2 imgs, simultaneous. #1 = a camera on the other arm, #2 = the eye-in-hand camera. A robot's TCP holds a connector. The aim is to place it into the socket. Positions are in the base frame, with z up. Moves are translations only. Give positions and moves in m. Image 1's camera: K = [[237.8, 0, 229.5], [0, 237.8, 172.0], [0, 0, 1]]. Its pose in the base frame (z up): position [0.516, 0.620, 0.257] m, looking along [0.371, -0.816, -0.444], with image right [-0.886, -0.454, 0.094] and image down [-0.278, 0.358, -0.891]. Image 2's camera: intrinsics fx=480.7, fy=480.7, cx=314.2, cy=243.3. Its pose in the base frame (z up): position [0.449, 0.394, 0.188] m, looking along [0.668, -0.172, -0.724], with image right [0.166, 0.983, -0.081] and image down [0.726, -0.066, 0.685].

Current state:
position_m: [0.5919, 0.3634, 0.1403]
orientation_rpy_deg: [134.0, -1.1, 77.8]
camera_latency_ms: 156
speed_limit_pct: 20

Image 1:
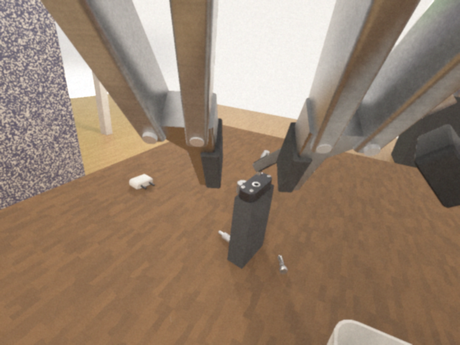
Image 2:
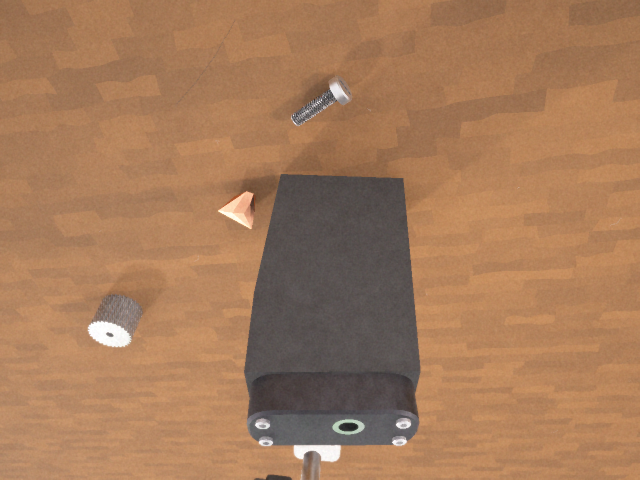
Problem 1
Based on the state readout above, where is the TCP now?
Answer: [0.5919, 0.3634, 0.1403]
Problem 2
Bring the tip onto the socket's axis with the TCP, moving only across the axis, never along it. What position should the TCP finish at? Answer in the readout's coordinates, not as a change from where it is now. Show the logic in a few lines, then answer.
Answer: Now at [0.5919, 0.3634, 0.1403]
Move by [-0.0024, 0.0116, -0.0009]
x: 0.5919 - 0.0024 = 0.5895
y: 0.3634 + 0.0116 = 0.3750
z: 0.1403 - 0.0009 = 0.1394
Answer: [0.5895, 0.3750, 0.1394]
